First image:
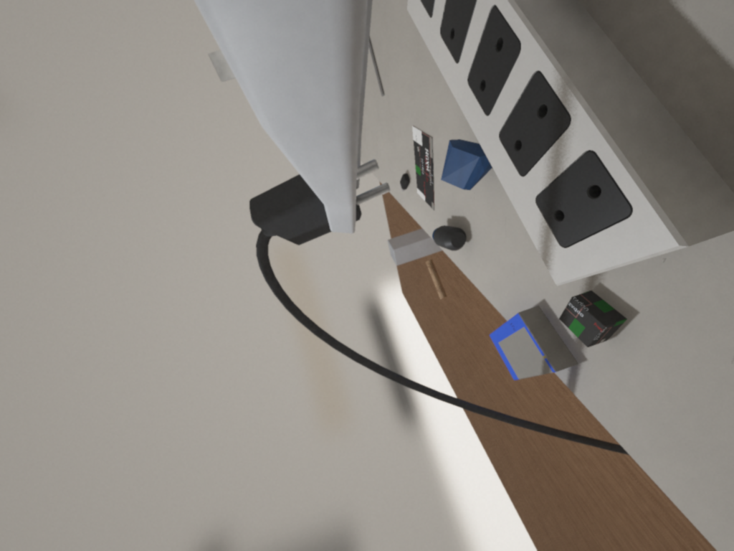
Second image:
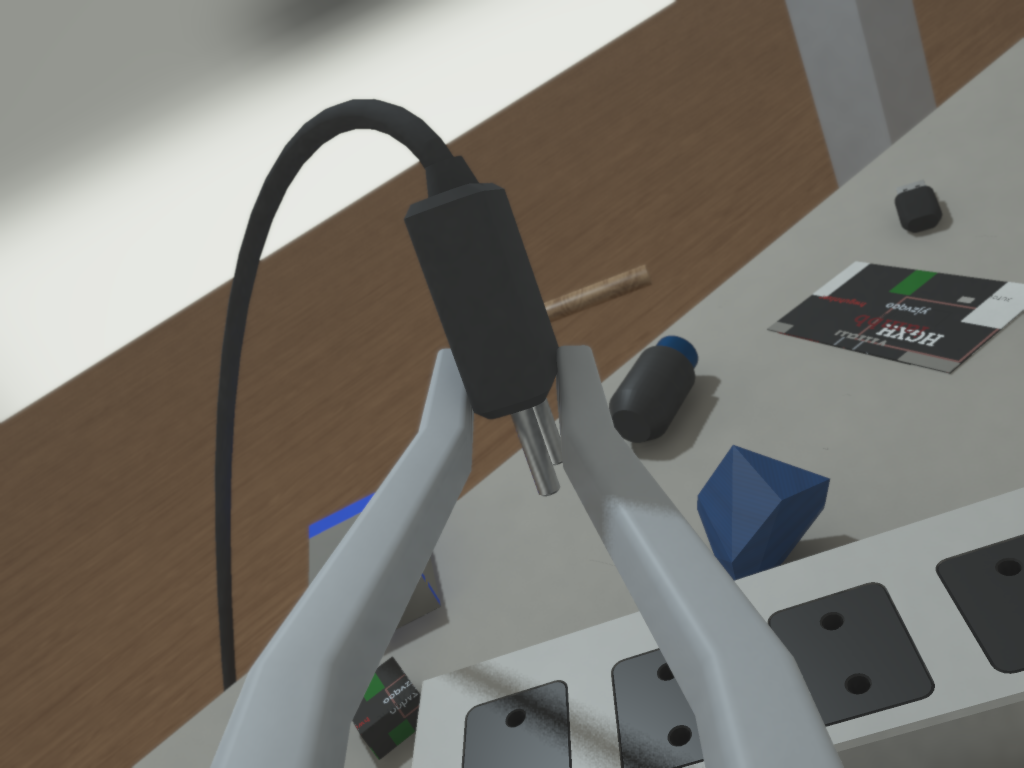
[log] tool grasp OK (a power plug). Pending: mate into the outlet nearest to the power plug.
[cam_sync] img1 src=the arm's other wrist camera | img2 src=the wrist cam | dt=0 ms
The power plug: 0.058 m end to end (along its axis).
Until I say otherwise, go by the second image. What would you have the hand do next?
Swing the power plug's tail end 7° left and 16° towards the camera, pivoting on its tip. Move the power plug 1 mm right and 1 mm away from the camera. Then guide it straight in.
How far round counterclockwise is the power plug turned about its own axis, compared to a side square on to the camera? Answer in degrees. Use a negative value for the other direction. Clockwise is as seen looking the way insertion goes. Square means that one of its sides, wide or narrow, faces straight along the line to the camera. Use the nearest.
-10
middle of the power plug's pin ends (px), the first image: (383, 176)
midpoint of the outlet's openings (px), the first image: (528, 129)
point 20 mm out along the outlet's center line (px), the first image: (487, 143)
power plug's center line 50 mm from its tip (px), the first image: (288, 219)
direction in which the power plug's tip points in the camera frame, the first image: [0.91, -0.32, -0.27]
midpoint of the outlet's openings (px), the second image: (673, 702)
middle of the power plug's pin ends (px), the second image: (554, 476)
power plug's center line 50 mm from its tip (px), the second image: (468, 233)
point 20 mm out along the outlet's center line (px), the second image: (643, 642)
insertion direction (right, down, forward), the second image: [0.41, 0.80, 0.43]
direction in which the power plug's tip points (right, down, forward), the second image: [0.33, 0.93, 0.16]
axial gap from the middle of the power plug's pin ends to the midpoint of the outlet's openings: 69 mm
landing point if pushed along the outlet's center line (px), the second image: (671, 707)
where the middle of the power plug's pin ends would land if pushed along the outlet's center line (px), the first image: (531, 128)
